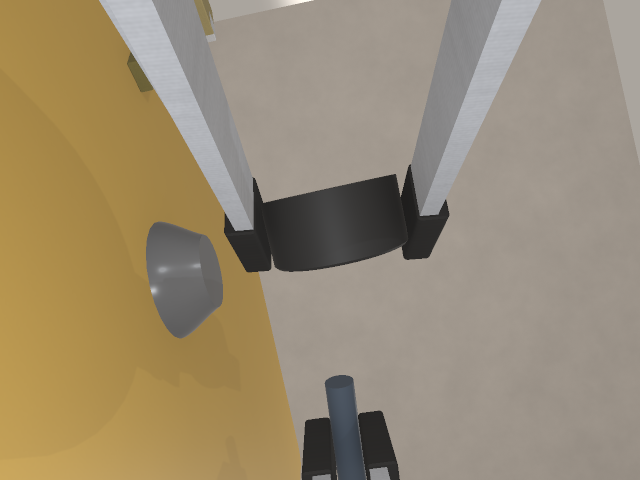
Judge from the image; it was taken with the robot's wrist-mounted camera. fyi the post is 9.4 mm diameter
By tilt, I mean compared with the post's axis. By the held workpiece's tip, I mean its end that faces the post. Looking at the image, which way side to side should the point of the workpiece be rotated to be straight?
Left
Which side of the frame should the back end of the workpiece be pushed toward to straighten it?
Right
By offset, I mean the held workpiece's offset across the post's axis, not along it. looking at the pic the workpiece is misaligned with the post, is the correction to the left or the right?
to the left
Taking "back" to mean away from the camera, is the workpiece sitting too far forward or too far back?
too far forward
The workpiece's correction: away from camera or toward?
Away from the camera.
